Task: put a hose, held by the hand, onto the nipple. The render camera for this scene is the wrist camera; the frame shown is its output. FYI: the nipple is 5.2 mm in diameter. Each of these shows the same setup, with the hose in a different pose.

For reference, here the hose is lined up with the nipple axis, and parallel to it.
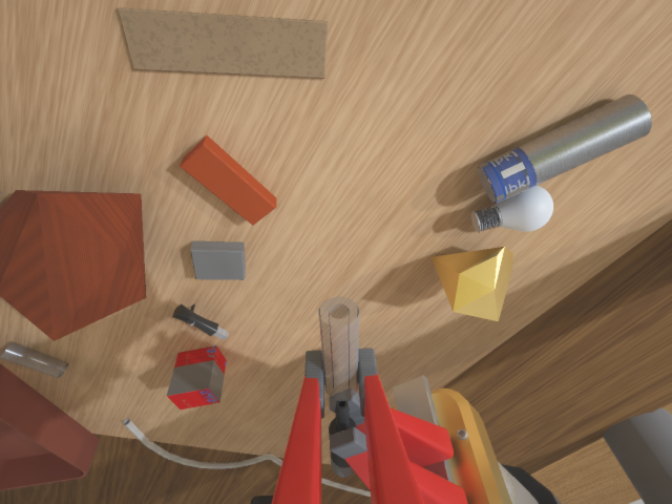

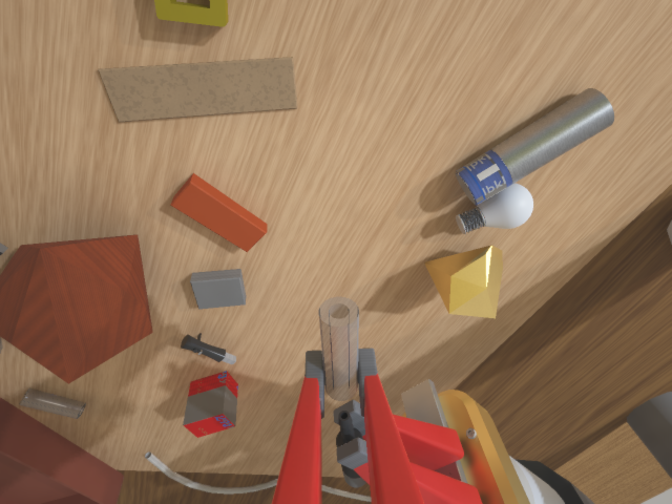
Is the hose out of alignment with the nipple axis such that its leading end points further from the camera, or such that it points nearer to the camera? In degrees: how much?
2 deg further
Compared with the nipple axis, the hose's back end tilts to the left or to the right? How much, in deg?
5 deg right
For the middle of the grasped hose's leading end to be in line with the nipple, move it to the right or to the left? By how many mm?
1 mm left
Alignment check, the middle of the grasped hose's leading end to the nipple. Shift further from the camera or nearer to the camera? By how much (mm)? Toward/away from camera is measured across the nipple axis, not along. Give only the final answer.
1 mm further

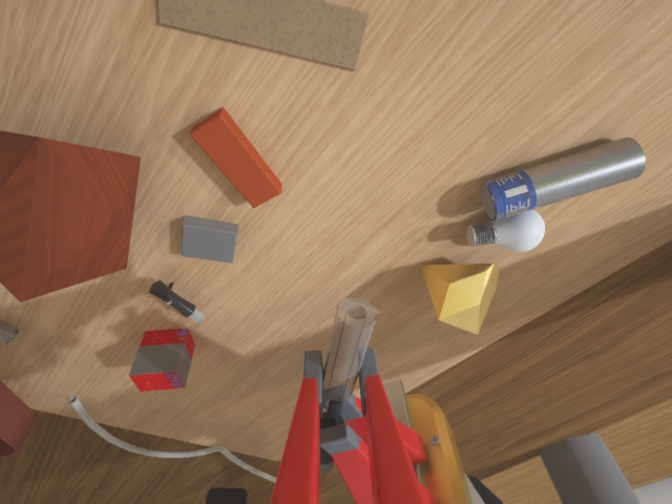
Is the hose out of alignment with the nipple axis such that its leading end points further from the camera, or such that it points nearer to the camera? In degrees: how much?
0 deg
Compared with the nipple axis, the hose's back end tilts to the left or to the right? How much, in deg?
0 deg
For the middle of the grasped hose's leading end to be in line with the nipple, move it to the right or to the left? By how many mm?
1 mm right
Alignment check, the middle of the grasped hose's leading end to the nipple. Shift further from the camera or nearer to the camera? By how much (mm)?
0 mm
